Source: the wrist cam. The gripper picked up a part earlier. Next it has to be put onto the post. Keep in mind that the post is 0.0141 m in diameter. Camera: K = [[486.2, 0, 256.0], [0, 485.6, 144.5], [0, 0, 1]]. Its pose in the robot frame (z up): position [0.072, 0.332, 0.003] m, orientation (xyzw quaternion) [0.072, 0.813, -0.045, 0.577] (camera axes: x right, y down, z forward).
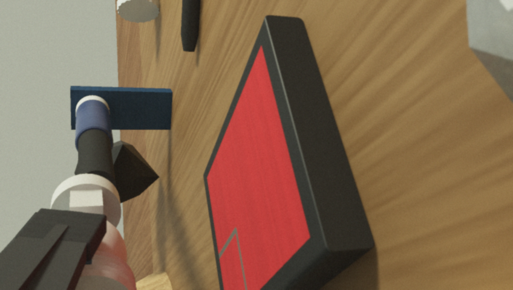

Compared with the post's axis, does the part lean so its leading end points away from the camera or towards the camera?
away

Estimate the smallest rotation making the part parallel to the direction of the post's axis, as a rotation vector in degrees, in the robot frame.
[0, 0, -2]

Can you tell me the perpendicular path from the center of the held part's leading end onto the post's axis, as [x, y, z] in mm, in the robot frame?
[0.2, 0.3, -3.9]

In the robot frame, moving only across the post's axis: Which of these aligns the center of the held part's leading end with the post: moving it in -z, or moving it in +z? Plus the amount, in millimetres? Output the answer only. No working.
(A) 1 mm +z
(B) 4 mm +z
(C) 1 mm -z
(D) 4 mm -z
D

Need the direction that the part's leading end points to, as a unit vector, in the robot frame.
[0.87, -0.50, 0.00]

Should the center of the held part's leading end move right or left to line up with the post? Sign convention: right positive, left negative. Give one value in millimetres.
4

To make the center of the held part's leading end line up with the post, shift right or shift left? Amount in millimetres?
right, 4 mm

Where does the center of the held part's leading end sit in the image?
(86, 203)

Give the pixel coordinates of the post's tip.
(96, 187)

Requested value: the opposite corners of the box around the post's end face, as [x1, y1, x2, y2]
[77, 170, 115, 203]

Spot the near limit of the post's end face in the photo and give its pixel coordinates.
(96, 170)

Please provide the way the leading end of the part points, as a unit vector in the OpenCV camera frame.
[-0.32, -0.34, 0.88]

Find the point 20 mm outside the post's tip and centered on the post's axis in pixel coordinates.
(98, 212)

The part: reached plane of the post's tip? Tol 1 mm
no

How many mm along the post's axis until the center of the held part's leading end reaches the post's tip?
13 mm

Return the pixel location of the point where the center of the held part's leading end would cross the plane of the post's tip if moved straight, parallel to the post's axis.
(86, 186)
